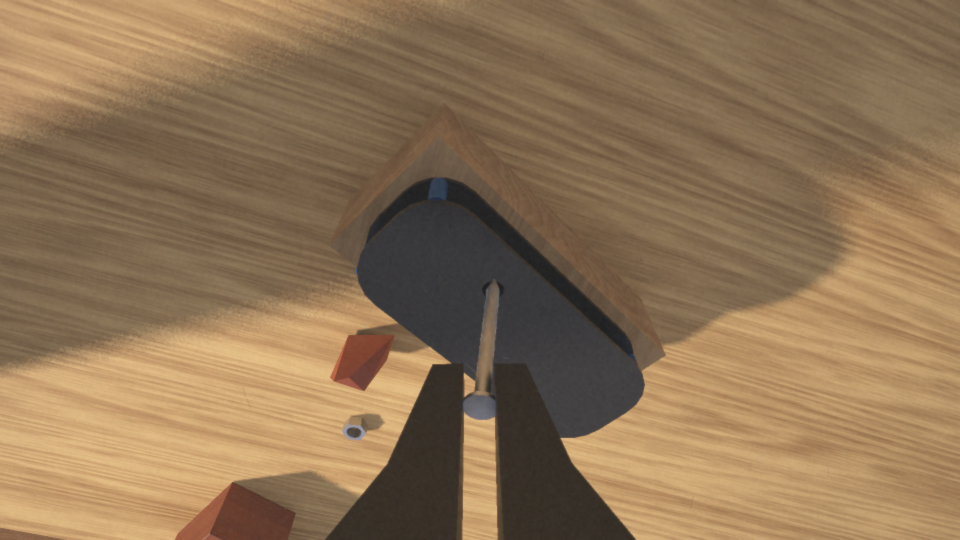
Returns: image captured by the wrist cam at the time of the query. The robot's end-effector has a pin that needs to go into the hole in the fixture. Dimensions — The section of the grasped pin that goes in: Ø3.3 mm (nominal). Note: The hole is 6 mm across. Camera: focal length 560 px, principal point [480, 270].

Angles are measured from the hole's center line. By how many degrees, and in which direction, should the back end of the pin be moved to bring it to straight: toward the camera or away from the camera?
3°, toward the camera
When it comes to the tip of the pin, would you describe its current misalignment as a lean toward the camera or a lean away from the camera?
Toward
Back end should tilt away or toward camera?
toward
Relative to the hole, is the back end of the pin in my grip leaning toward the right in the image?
No
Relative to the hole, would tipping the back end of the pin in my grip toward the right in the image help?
Yes
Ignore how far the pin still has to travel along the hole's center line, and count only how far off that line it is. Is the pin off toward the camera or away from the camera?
toward the camera
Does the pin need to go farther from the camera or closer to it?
Farther from the camera, by 8.8 mm.
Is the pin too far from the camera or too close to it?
Too close to the camera, by 8.8 mm.
